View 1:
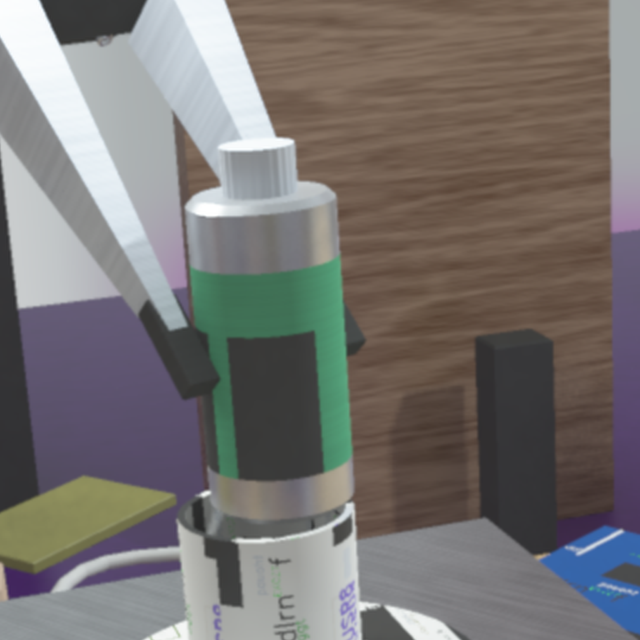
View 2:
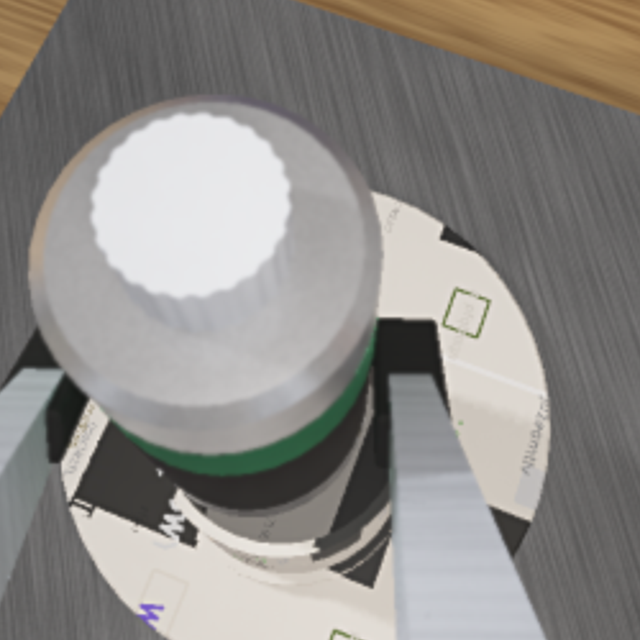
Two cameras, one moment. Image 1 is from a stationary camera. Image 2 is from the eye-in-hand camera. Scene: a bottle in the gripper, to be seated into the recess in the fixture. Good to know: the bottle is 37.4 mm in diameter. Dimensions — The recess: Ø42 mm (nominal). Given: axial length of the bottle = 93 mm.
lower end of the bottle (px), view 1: (282, 500)
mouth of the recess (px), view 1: (265, 509)
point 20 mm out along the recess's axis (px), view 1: (260, 436)
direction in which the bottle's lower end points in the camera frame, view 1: [0.08, 0.95, 0.29]
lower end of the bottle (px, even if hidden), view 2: (256, 404)
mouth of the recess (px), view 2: (283, 414)
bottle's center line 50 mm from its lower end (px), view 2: (230, 325)
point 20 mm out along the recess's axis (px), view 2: (277, 388)
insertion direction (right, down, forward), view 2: [-0.01, 0.42, 0.91]
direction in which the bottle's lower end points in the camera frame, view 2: [-0.01, 0.42, 0.91]
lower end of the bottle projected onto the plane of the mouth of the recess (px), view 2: (256, 405)
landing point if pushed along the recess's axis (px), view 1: (283, 506)

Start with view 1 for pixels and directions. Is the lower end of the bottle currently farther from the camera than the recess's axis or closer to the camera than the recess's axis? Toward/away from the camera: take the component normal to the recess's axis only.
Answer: farther

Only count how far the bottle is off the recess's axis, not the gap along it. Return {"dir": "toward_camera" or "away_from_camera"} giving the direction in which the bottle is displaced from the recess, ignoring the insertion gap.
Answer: {"dir": "away_from_camera"}
